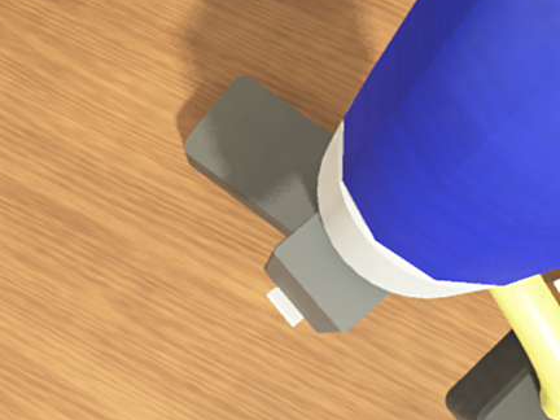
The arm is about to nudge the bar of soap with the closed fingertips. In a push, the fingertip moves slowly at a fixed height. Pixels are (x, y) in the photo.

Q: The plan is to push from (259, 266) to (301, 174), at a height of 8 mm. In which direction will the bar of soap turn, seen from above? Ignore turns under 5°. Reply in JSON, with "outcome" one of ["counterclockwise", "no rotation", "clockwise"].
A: {"outcome": "counterclockwise"}
